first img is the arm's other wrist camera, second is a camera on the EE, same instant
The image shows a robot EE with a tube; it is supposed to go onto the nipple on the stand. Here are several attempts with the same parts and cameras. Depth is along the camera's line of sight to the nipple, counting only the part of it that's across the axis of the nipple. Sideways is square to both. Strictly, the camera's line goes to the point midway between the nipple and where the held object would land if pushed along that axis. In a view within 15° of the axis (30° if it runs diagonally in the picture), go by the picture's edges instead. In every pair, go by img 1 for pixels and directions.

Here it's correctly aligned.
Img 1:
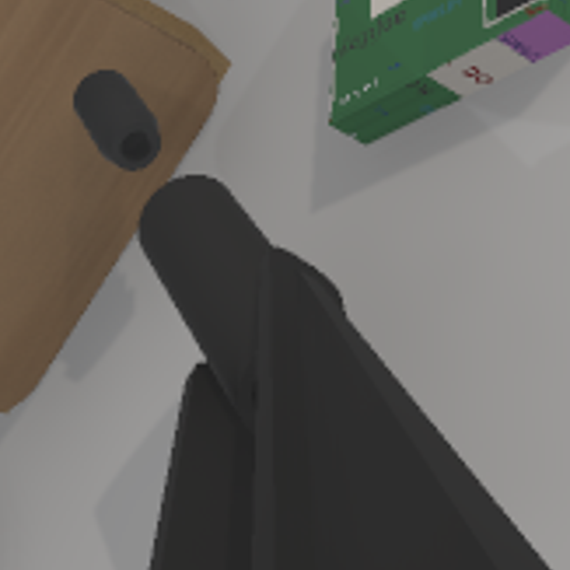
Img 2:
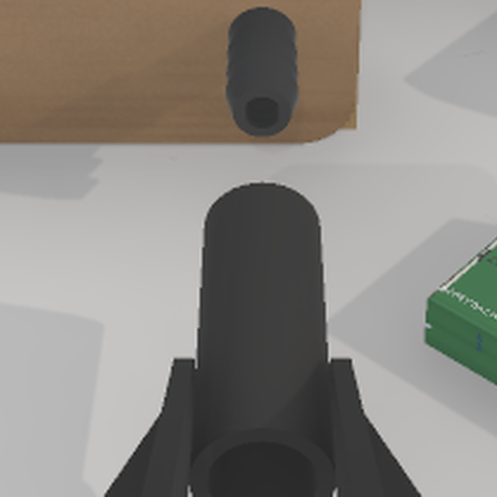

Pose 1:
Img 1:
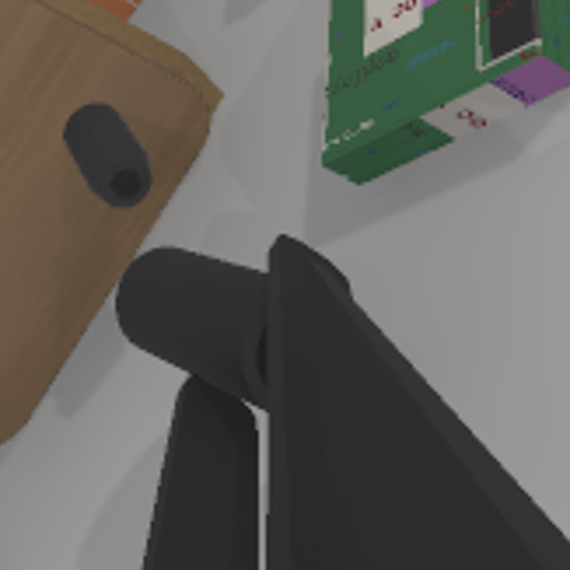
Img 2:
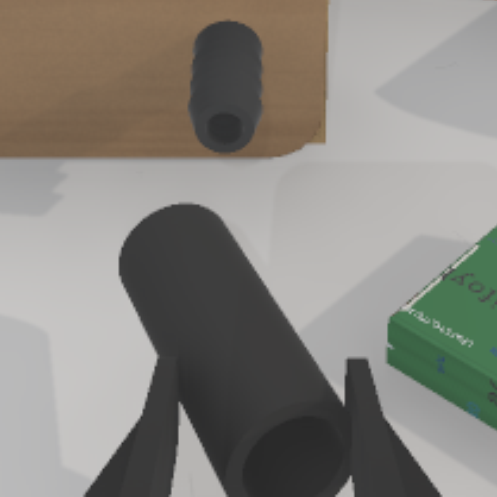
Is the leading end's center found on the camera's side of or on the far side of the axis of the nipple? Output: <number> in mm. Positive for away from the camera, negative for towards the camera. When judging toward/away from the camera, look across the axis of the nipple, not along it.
5
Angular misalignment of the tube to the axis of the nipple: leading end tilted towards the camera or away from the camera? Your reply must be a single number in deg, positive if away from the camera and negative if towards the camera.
16
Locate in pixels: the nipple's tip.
(126, 184)

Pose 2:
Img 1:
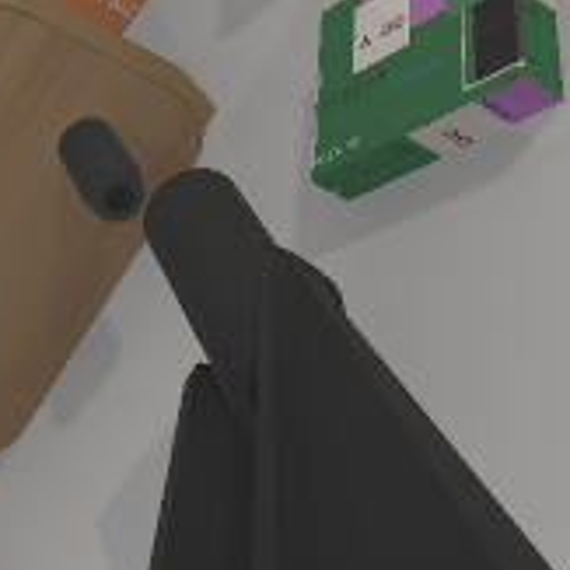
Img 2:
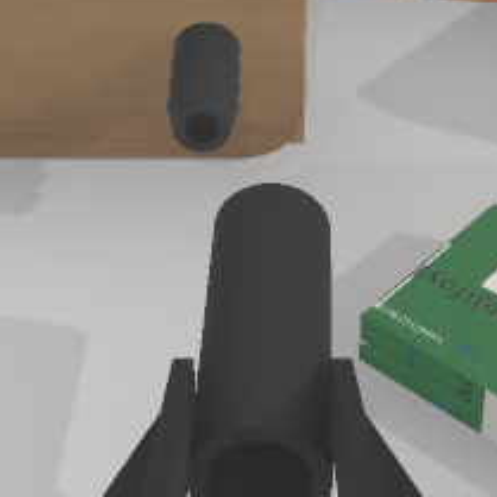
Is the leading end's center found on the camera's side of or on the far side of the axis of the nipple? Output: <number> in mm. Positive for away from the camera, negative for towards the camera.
-7
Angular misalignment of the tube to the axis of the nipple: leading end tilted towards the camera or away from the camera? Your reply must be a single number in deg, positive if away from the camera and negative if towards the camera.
-1
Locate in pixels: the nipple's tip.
(119, 199)

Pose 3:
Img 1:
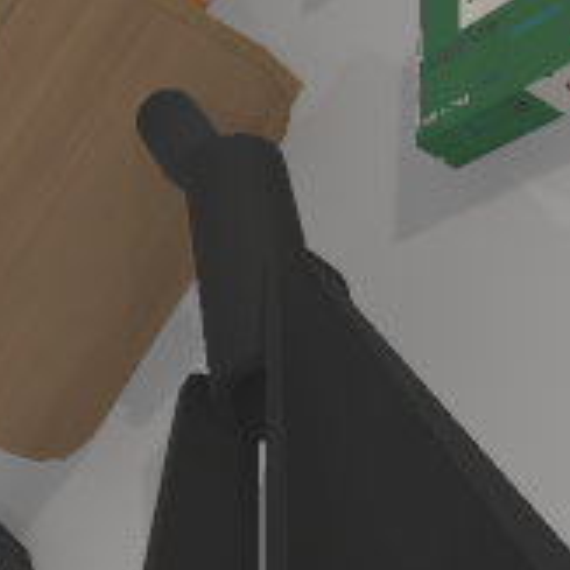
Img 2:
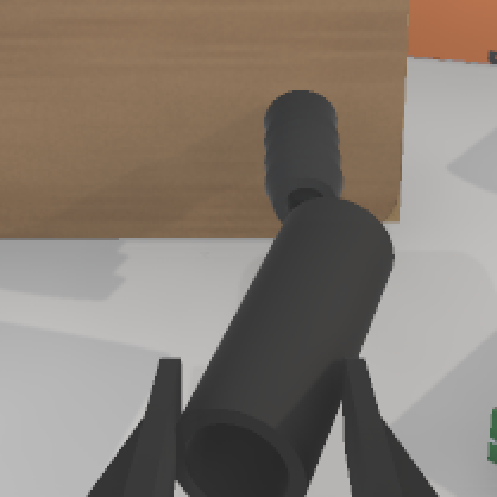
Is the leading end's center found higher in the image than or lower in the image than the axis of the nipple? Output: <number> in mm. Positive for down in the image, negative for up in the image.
-3
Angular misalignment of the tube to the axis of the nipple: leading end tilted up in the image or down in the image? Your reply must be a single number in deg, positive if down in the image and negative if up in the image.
-14
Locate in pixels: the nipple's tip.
(203, 170)
